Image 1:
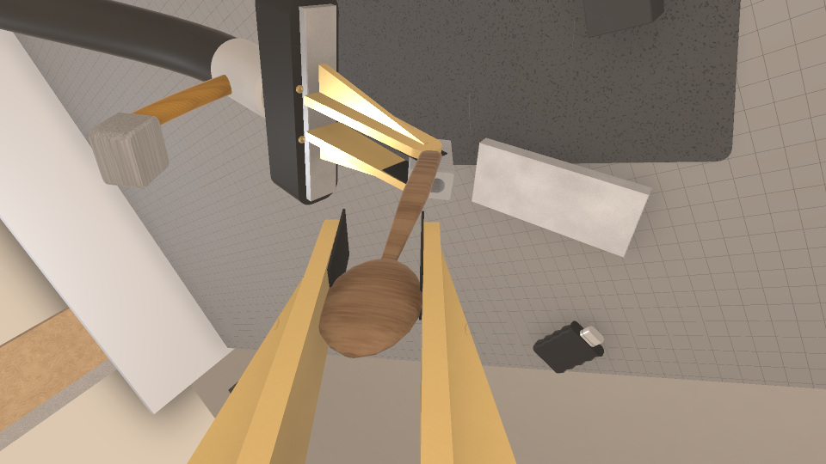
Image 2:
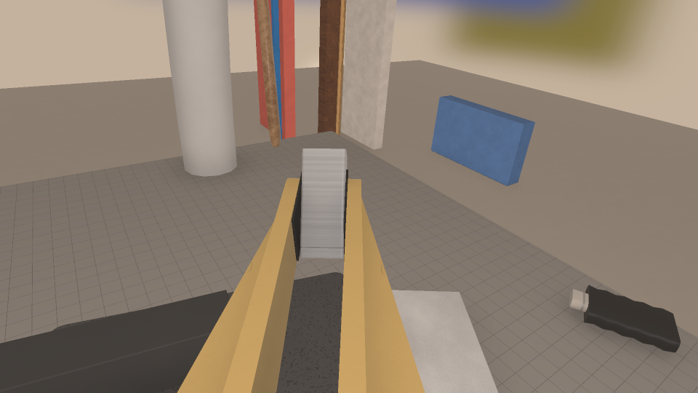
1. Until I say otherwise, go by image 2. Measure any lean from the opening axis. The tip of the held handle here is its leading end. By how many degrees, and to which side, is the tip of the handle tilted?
6° to the right

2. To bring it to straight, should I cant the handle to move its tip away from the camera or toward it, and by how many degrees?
Tip toward the camera, 8°

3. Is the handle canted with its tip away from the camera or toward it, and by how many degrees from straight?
Tip away from the camera, 8°

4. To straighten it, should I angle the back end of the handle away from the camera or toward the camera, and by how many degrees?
Away from the camera, 8 degrees

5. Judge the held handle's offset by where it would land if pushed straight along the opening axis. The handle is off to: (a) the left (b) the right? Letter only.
a
